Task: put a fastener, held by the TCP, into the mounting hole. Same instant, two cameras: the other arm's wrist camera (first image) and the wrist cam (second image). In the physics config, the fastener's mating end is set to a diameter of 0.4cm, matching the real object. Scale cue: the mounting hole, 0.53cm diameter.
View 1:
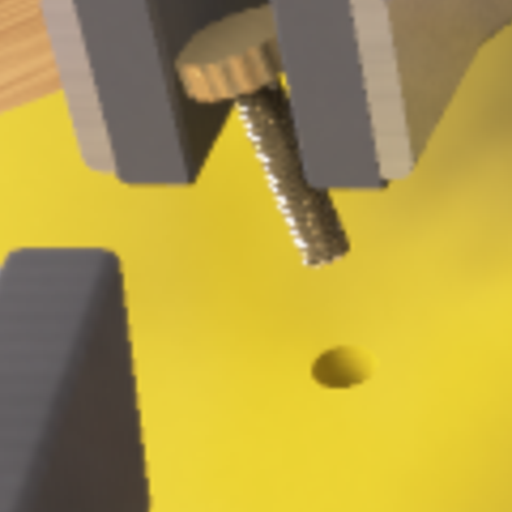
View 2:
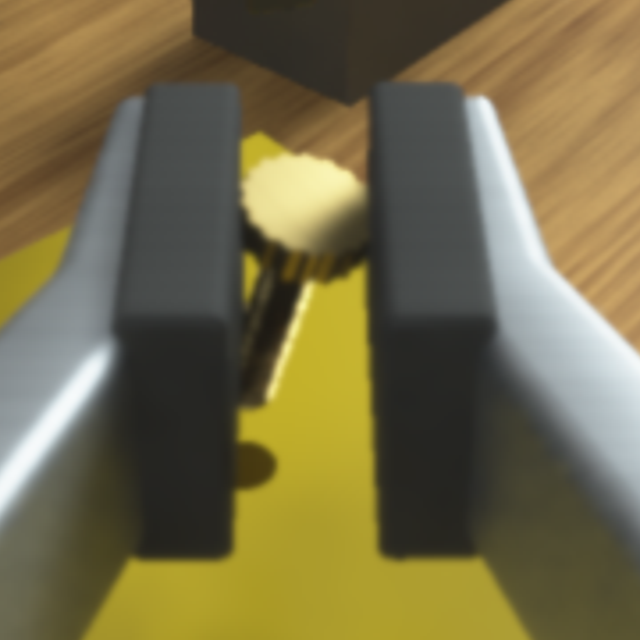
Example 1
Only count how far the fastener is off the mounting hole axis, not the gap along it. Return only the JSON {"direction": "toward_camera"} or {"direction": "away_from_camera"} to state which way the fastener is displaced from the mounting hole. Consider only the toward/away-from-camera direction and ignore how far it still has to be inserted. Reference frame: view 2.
{"direction": "toward_camera"}
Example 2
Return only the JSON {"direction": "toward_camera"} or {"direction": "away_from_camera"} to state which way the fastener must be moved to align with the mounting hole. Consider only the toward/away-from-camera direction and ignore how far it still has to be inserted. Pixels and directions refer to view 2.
{"direction": "away_from_camera"}
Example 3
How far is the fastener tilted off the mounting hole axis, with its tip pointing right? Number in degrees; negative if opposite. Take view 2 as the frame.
-14
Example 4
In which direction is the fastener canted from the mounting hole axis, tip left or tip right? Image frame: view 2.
Left
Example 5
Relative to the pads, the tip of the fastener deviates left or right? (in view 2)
Left
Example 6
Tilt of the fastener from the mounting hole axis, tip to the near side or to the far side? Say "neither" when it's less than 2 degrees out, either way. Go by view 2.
Far side
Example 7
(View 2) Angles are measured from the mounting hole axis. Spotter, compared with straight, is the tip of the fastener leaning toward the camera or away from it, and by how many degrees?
Away from the camera, 7°
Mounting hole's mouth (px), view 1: [344, 366]
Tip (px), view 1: [328, 254]
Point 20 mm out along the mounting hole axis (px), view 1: [303, 162]
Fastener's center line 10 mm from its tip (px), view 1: [280, 144]
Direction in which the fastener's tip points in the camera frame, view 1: [0.31, 0.87, 0.39]
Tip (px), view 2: [244, 390]
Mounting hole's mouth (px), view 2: [243, 465]
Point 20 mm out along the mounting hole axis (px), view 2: [238, 260]
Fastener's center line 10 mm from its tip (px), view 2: [277, 298]
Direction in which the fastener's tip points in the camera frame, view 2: [-0.25, 0.79, 0.56]
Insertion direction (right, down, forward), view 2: [0.00, 0.88, 0.47]
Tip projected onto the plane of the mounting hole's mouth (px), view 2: [247, 485]
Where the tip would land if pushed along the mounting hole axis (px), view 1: [346, 348]
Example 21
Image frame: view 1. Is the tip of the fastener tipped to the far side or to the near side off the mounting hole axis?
Near side
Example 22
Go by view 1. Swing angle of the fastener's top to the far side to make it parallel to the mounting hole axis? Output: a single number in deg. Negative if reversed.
-12
